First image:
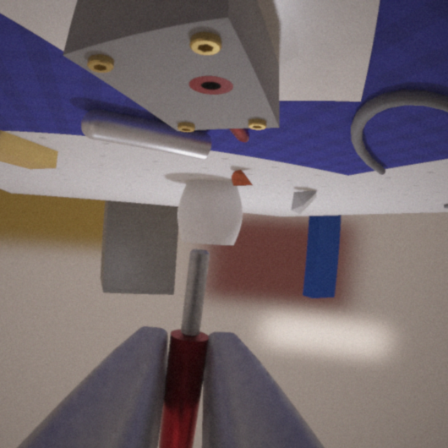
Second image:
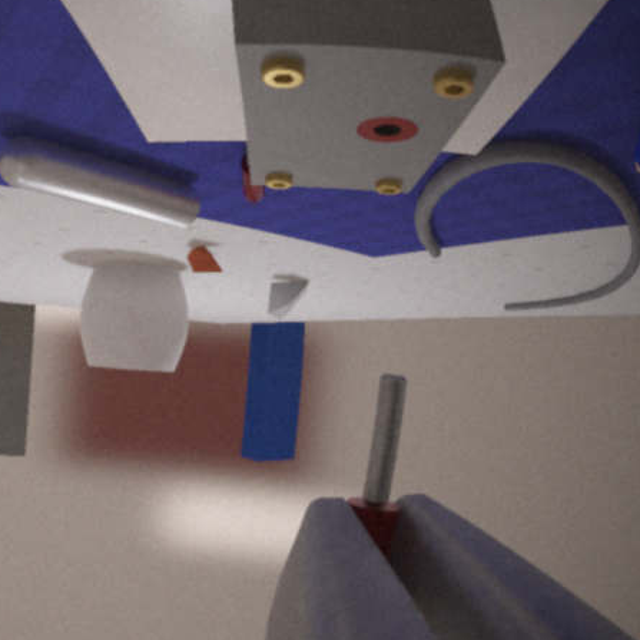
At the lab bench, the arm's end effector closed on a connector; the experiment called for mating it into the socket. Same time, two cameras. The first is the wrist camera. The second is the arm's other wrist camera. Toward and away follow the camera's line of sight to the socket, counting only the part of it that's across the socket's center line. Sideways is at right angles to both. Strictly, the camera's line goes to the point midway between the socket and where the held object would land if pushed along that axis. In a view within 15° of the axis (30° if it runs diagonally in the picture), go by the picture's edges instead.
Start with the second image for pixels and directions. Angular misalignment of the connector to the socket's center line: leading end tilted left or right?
Right
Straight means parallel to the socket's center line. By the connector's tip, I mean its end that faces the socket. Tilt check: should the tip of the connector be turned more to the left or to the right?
left
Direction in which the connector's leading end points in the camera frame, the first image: [0.12, -0.99, 0.01]
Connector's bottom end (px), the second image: (394,374)
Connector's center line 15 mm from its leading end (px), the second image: (378,482)
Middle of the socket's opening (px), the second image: (387,130)
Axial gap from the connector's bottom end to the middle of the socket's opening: 35.6 mm
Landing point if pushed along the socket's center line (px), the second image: (390,128)
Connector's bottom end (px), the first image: (200,249)
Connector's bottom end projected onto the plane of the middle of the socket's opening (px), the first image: (211,84)
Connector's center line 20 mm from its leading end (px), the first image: (188,343)
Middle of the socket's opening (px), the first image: (211,85)
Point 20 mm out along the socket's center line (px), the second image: (394,262)
